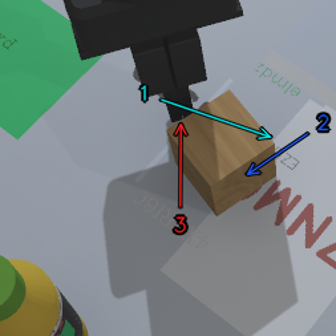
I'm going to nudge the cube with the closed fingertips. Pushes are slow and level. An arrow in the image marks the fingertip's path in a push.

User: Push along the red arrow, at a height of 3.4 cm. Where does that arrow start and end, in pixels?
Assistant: From (180, 206) to (180, 124)

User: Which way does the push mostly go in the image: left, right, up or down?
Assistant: up

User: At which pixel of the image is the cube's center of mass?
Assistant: (223, 153)

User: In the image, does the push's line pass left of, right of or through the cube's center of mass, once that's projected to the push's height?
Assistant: Left of it

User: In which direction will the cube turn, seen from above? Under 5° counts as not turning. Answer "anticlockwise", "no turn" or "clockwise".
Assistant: clockwise
